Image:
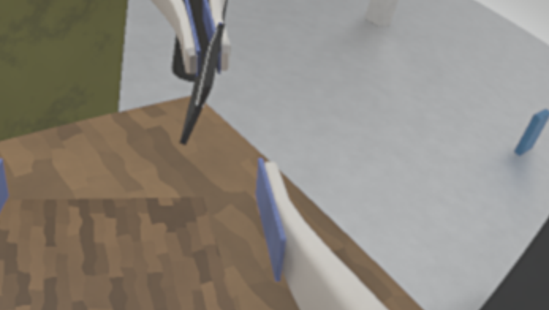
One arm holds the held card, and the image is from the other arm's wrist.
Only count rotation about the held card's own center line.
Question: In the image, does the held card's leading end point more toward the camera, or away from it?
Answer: toward
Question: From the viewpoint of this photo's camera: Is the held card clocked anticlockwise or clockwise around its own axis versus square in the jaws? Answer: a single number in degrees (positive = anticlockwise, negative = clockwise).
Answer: -18
